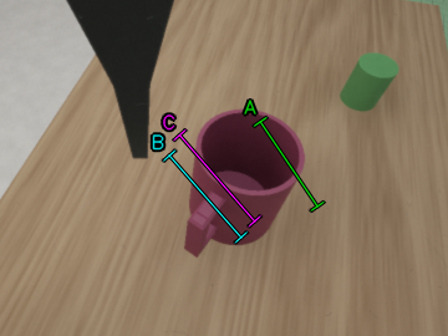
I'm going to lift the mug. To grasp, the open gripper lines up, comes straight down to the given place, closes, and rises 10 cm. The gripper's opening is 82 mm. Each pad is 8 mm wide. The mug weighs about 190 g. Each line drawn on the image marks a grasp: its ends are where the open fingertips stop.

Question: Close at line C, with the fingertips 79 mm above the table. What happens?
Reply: It slips out as the fingers close.
